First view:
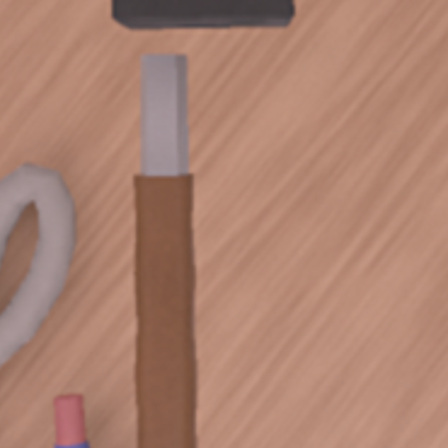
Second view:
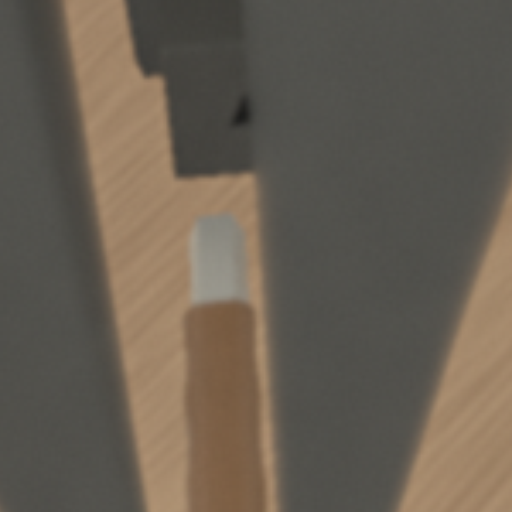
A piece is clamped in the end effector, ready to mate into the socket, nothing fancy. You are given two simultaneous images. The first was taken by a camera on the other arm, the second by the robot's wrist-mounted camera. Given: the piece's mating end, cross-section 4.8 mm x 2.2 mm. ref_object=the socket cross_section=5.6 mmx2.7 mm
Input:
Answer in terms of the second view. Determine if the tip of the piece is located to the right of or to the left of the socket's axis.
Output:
Left

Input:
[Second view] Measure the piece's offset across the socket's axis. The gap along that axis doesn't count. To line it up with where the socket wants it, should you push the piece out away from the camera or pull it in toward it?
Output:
Pull in

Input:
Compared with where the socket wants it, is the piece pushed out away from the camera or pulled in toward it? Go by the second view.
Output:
Pushed out

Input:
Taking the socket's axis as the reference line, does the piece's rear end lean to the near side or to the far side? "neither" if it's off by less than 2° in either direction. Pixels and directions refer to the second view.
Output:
neither
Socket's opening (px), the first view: (205,25)
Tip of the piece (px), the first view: (162,54)
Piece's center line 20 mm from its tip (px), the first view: (164,262)
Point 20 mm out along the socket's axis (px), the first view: (210,249)
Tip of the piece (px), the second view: (216,224)
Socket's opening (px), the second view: (265,111)
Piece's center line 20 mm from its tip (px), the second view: (222,392)
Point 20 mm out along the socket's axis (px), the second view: (276,277)
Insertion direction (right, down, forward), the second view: [-0.02, -0.81, 0.59]
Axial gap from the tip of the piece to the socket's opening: 2.3 mm
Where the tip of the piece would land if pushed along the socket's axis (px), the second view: (215,206)
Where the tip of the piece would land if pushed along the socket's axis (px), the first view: (161,31)
